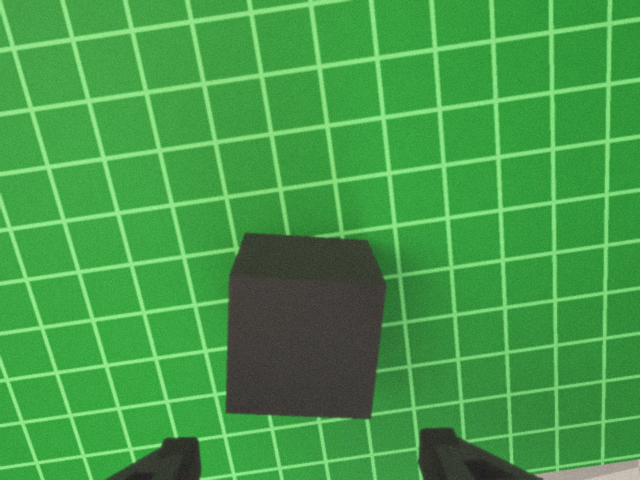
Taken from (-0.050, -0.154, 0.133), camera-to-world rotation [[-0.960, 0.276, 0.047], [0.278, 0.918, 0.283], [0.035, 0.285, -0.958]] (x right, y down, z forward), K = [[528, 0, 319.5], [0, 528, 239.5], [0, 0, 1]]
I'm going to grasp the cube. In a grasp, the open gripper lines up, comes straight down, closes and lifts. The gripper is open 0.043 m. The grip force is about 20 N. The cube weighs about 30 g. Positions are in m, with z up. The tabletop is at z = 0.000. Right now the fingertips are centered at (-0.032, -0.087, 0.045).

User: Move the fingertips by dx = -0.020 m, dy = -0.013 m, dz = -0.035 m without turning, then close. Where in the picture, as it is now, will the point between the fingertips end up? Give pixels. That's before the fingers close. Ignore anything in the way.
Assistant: (369, 297)

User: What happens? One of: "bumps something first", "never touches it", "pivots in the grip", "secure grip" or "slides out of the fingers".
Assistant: bumps something first

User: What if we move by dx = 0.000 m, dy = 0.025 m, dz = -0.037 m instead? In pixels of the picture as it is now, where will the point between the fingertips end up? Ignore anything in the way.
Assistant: (333, 435)

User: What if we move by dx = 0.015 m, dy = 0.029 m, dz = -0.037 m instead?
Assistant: (287, 461)

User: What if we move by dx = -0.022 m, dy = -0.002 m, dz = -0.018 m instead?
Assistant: (398, 364)

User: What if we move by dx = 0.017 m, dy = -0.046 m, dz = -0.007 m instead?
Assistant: (155, 251)
